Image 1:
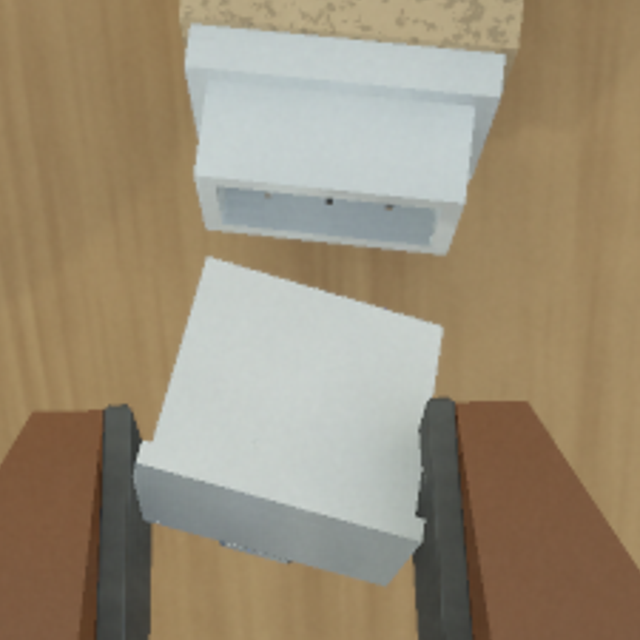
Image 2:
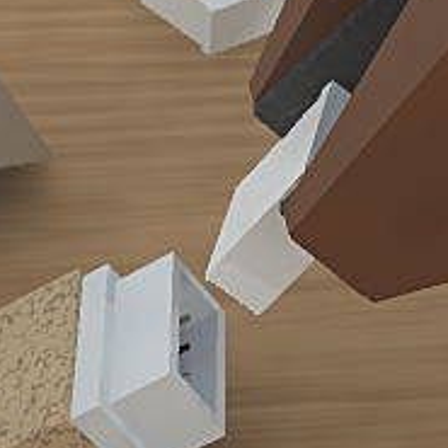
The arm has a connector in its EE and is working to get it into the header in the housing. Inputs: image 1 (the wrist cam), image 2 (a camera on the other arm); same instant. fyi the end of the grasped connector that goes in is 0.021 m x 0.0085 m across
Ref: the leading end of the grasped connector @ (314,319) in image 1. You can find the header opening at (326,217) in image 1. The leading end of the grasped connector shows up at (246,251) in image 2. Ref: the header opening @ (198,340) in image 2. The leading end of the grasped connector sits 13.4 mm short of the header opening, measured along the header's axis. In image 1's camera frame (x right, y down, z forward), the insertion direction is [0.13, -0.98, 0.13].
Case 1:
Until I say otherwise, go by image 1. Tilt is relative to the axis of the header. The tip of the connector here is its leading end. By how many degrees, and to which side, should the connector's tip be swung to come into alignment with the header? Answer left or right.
4 degrees, left

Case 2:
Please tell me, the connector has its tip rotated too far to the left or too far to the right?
Too far to the right.

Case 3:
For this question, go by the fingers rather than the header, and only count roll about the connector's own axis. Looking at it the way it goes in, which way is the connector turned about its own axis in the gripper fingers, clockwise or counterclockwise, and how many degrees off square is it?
13° clockwise

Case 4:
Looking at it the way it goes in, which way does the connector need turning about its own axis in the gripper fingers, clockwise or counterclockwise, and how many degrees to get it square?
13° counterclockwise

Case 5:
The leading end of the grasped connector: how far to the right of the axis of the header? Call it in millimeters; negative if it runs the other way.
0.0

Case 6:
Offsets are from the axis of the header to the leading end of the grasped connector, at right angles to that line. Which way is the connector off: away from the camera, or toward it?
toward

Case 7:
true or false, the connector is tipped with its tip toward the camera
false

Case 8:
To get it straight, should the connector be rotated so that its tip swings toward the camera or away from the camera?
Toward the camera

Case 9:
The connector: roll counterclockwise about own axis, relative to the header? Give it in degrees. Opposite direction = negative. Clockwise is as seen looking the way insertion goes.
-10

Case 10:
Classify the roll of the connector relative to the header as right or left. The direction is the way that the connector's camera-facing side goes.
Right
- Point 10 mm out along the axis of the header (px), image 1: (314,314)
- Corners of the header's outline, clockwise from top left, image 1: (215,185), (442,209), (430,246), (222,224)
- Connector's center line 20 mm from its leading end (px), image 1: (271,513)
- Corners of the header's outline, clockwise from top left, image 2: (180,268), (217,311), (217,416), (178,372)
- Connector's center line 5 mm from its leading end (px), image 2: (268,227)
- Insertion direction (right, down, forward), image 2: [-0.84, 0.44, 0.31]
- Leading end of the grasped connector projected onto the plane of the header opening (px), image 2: (160,296)
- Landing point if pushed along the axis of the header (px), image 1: (332,177)

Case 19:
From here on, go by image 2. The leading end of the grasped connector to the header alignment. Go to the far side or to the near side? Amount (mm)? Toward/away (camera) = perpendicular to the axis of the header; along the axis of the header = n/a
Far side, 4.8 mm

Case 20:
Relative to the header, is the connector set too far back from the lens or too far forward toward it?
Too far forward toward the lens, 4.8 mm.

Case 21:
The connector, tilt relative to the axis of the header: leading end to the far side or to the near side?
Far side
